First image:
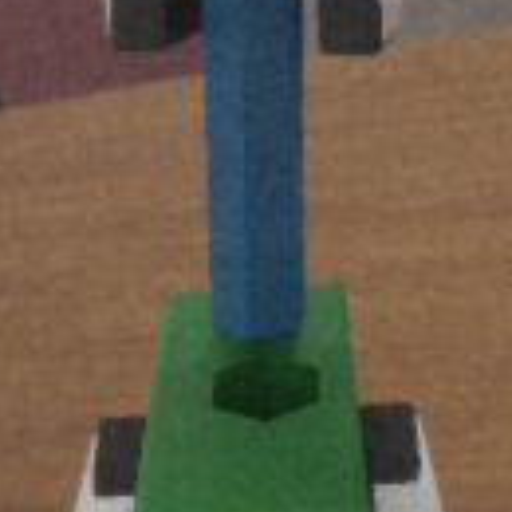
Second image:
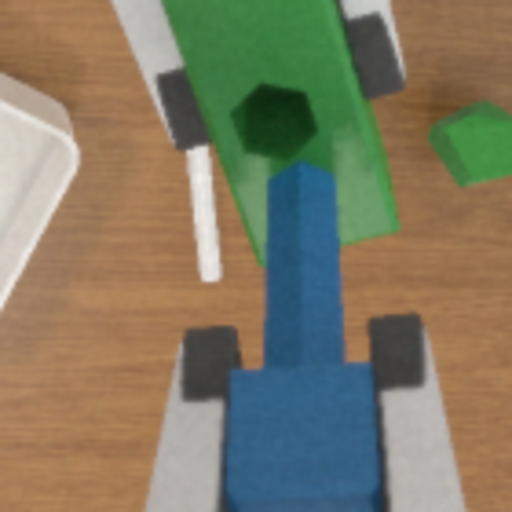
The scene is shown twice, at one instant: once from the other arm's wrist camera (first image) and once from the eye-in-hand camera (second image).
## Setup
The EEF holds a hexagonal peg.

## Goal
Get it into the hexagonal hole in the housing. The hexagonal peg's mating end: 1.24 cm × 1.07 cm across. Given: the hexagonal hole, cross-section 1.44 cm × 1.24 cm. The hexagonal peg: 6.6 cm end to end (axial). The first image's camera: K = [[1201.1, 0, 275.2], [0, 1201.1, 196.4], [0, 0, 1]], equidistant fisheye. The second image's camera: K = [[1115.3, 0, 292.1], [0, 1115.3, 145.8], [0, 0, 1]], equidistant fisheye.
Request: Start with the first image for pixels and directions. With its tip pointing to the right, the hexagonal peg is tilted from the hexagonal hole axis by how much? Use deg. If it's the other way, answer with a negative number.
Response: -3
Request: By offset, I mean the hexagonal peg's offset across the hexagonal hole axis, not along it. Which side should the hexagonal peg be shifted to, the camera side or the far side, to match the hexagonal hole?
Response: The camera side, 12.3 mm.
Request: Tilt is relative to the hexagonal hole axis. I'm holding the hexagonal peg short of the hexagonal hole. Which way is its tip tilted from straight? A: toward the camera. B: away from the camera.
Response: A
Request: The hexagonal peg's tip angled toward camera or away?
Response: toward
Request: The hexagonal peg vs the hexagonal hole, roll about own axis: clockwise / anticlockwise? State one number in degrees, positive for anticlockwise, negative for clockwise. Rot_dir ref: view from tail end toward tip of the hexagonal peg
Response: -12
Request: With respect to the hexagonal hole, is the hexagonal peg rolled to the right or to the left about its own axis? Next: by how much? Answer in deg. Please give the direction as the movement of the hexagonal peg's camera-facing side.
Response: left, 12°
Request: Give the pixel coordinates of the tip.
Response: (258, 325)
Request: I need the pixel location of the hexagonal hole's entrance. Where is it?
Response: (266, 386)
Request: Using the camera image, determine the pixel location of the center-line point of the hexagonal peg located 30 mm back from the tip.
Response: (254, 91)
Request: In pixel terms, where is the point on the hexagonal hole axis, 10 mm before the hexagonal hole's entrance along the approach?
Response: (260, 314)
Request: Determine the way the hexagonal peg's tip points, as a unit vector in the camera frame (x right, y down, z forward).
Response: [0.01, 0.96, 0.28]
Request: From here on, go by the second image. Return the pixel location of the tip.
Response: (302, 190)
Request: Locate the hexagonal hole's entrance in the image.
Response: (274, 122)
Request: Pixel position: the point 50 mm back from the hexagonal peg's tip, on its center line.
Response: (306, 433)
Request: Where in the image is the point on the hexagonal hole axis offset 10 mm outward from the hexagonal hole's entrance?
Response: (274, 151)
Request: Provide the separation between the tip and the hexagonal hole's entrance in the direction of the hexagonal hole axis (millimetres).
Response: 1.1 mm
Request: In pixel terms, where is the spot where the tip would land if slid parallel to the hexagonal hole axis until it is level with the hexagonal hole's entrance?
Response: (302, 187)
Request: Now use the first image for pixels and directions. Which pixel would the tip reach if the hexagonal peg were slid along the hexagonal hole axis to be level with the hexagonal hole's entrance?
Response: (259, 333)
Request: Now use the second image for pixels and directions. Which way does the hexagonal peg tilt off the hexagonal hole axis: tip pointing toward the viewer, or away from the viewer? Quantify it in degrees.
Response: toward, 9°
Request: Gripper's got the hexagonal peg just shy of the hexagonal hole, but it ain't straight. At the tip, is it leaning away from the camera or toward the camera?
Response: Toward
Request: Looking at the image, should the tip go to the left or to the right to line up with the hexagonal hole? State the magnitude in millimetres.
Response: left, 4.3 mm
